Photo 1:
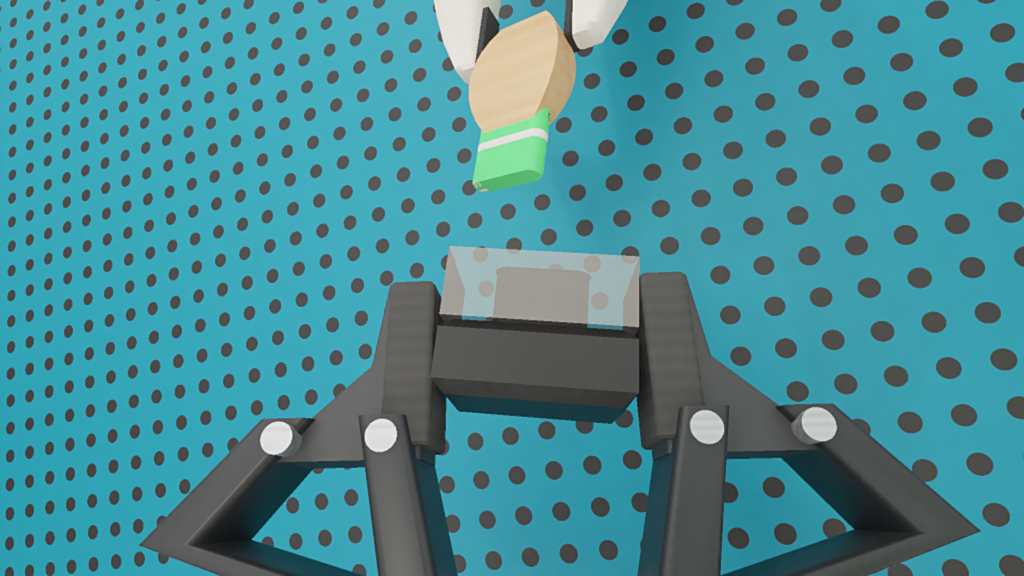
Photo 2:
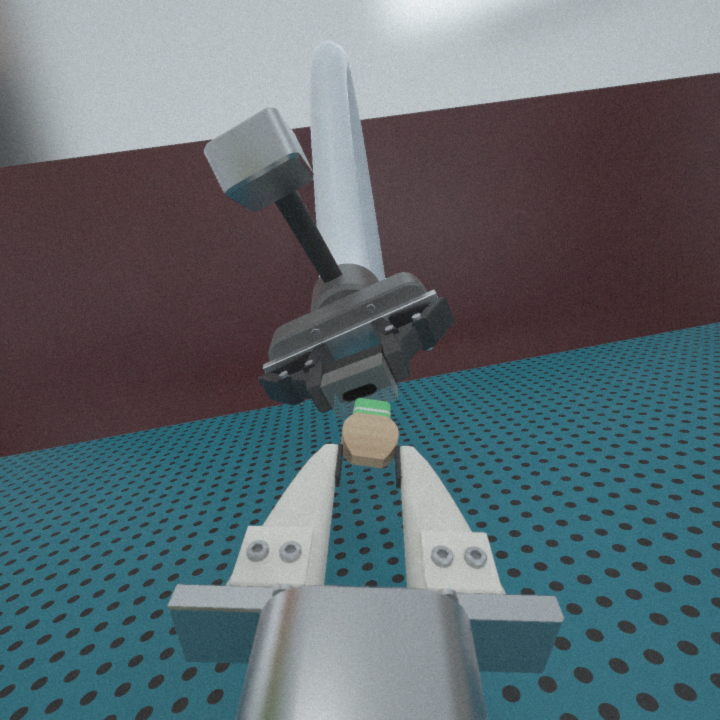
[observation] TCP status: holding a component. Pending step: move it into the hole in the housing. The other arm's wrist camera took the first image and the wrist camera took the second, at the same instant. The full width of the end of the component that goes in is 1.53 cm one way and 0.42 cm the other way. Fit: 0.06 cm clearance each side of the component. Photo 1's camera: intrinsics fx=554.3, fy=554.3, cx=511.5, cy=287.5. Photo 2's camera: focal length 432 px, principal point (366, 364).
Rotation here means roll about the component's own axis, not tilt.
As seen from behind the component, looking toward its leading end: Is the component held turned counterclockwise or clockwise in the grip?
Clockwise

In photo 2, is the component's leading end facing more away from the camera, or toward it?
Away

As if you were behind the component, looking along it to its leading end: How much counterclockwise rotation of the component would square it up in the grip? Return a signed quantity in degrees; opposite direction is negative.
6
